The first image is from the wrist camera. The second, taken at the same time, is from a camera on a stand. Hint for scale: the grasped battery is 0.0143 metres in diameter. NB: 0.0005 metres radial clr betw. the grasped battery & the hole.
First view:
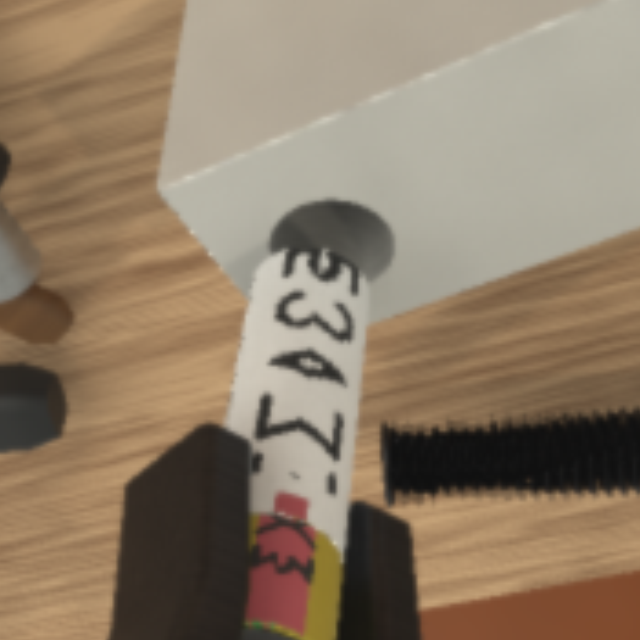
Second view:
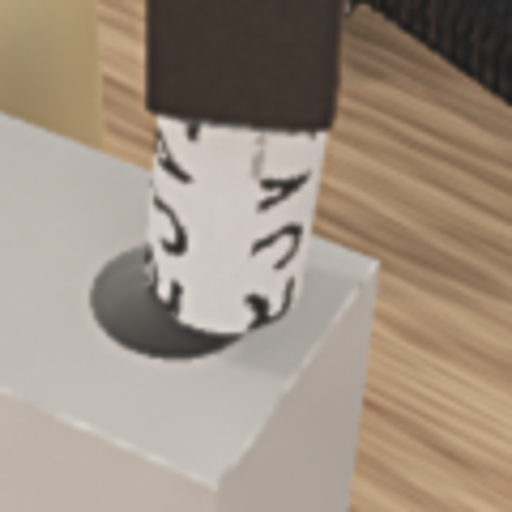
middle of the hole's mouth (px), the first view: (332, 247)
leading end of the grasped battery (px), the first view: (311, 288)
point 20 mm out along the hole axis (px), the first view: (331, 372)
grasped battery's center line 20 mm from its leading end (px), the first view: (292, 416)
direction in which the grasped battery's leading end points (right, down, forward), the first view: [0.13, -0.64, 0.76]
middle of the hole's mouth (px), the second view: (173, 299)
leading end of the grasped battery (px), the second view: (223, 274)
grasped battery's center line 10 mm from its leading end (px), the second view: (232, 200)
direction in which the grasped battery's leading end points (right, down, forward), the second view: [-0.01, 0.69, 0.73]
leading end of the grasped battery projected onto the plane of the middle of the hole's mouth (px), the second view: (221, 302)
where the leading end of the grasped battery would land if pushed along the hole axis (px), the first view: (311, 268)

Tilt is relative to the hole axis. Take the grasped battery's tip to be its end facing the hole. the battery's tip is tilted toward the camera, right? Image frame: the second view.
no

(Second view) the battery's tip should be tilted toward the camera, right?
yes

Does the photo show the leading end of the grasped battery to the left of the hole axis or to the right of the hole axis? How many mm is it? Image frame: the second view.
4.4 mm right

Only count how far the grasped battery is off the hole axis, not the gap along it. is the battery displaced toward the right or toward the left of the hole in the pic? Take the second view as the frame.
toward the right
